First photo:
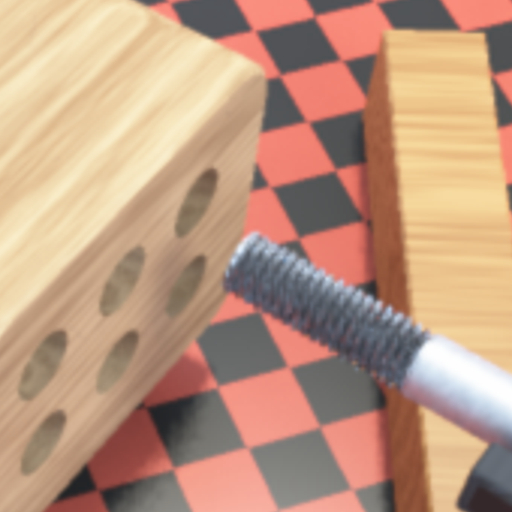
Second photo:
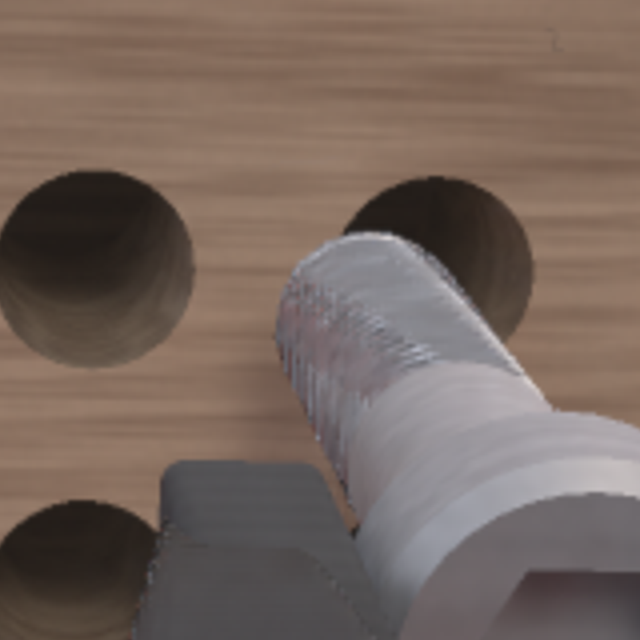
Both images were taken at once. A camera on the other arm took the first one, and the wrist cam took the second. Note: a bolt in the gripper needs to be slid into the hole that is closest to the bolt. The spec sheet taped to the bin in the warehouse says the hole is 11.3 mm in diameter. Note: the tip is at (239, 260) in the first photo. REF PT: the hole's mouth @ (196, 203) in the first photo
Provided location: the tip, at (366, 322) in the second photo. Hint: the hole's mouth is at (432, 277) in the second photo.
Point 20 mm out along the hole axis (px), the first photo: (310, 265)
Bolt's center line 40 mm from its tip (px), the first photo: (480, 398)
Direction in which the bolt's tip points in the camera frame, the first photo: [-0.80, -0.53, 0.28]
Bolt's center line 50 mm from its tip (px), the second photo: (537, 600)
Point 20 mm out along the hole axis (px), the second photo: (493, 350)
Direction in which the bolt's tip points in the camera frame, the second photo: [0.00, -0.25, 0.97]
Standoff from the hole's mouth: 11.1 mm
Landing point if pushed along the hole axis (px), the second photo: (340, 283)
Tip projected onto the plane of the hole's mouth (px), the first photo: (176, 225)
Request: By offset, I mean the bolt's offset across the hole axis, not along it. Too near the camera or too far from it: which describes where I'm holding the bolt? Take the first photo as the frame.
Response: Too near the camera.
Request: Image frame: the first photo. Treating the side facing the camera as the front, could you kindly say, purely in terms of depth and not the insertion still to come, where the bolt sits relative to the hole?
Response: In front of it
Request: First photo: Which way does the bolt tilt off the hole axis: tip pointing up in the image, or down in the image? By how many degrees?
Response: Up, 0.7°
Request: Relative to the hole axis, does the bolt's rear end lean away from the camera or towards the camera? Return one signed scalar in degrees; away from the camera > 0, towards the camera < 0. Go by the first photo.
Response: 0.6
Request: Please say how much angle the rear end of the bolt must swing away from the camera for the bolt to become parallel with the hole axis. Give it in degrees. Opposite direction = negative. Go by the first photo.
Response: -0.6
